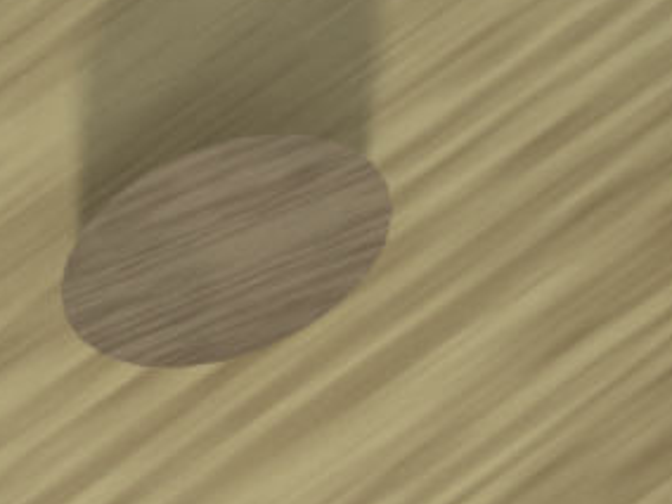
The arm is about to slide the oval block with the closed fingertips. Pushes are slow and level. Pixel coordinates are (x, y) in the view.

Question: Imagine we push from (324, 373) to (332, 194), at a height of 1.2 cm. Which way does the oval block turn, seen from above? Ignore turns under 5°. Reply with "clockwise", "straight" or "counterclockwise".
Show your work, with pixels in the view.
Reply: In the view, it goes mostly up.
The center of mass is at (223, 244).
The push's line passes right of the center of mass.
Pushing up, right of the center of mass, turns it counterclockwise.
Answer: counterclockwise
